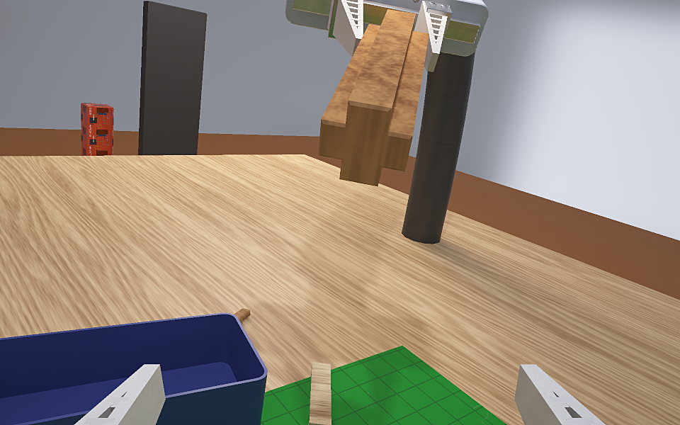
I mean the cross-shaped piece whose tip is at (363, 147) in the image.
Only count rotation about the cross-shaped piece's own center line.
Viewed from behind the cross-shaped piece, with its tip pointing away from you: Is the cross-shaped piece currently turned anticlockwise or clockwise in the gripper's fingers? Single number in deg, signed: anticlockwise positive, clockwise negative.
-5.2

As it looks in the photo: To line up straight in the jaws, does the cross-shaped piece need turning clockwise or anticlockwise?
clockwise

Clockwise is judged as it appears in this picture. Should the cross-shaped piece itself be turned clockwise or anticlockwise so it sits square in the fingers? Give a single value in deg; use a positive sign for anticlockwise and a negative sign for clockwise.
-5.2

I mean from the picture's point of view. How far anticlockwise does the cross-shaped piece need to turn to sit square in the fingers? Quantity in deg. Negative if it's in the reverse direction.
-5.2

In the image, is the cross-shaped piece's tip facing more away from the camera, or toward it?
toward
